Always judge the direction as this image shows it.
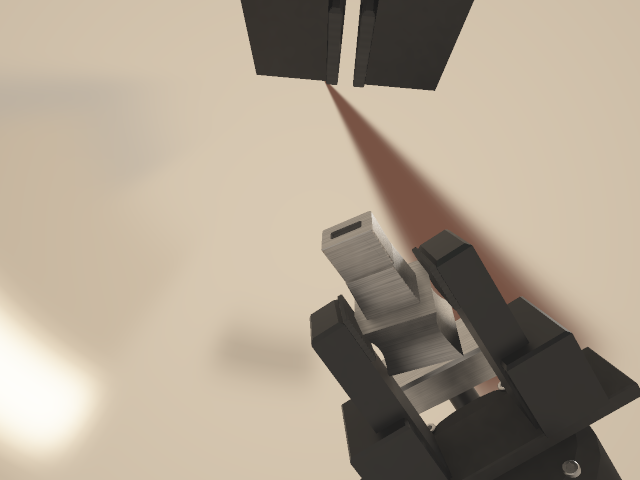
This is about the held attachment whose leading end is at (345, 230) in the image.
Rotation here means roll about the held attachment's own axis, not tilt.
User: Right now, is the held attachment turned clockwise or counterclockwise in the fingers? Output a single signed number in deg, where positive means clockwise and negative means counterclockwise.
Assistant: 18
